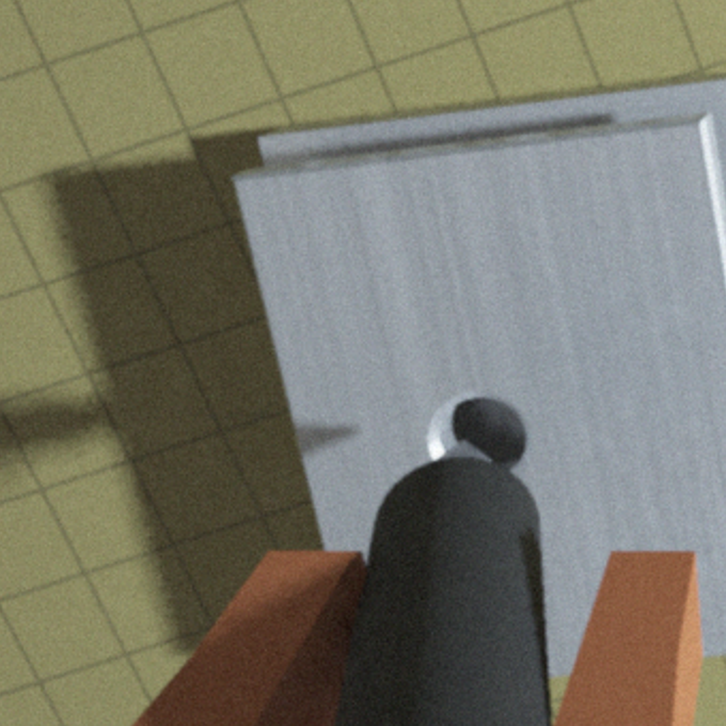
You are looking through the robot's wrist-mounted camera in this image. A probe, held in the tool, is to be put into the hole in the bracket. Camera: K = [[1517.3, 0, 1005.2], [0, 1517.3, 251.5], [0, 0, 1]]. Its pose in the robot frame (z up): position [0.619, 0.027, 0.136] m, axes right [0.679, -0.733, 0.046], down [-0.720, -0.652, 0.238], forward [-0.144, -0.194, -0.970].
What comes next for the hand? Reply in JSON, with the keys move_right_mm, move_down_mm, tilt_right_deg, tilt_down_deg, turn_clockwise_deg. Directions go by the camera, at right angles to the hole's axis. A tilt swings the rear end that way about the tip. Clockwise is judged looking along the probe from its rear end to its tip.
{"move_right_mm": -1.1, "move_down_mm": 2.5, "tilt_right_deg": -15, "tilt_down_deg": 0, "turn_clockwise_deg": 0}
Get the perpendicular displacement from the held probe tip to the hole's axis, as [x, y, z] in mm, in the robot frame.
[-2.6, -0.9, 0.0]
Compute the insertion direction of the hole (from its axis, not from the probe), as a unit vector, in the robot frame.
[0.00, 0.00, -1.00]
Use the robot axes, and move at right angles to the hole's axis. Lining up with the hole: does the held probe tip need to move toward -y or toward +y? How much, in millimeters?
-y, 1 mm
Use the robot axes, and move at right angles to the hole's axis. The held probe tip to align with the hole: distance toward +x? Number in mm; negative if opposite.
-3
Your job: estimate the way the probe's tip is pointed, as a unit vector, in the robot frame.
[-0.18, 0.20, -0.96]
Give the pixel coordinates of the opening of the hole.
x=480, y=440
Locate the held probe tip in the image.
x=463, y=445
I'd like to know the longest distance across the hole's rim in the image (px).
88 px
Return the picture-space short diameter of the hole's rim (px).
80 px
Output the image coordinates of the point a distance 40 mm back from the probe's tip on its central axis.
x=446, y=707
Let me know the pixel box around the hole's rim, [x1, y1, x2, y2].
[437, 400, 524, 481]
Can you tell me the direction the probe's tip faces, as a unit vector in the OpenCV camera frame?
[-0.31, -0.23, 0.92]
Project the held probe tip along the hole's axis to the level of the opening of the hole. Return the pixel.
x=491, y=411
